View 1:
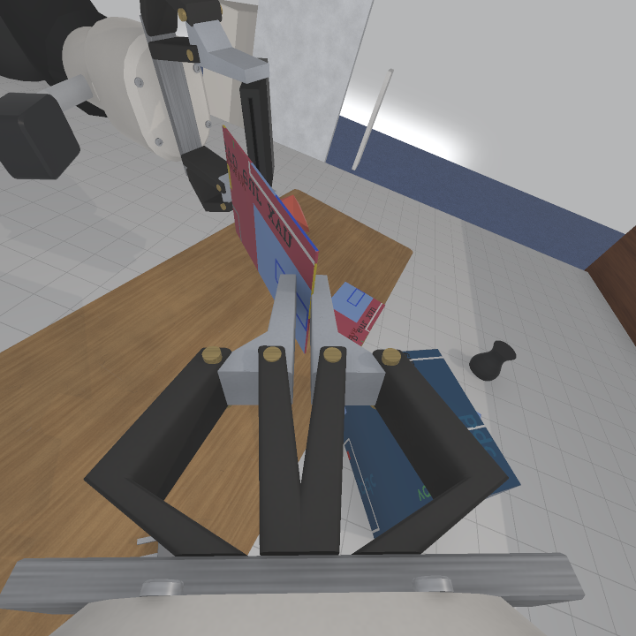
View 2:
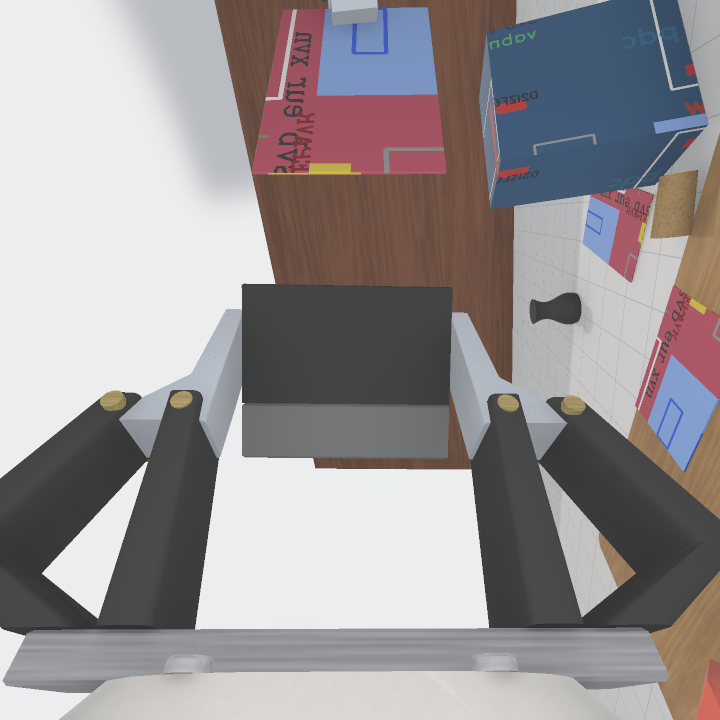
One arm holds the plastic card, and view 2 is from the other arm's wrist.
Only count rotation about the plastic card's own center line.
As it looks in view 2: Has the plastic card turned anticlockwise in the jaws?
yes

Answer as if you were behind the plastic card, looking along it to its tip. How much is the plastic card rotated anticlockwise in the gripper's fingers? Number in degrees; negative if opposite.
-3.2

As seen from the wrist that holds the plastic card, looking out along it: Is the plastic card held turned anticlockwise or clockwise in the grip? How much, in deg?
clockwise, 3.2°

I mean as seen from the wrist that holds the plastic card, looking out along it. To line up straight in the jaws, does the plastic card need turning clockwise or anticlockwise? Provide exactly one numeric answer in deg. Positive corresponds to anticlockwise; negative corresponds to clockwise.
3.2
